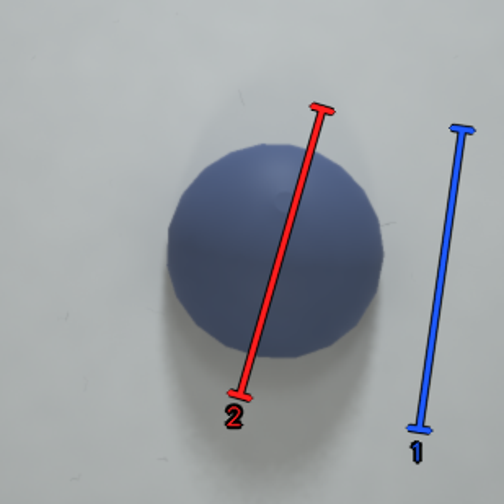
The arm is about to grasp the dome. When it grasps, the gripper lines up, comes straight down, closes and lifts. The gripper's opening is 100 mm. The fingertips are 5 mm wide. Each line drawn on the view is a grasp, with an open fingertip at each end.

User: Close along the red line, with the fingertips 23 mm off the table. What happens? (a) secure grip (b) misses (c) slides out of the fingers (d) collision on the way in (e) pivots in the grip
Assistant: c
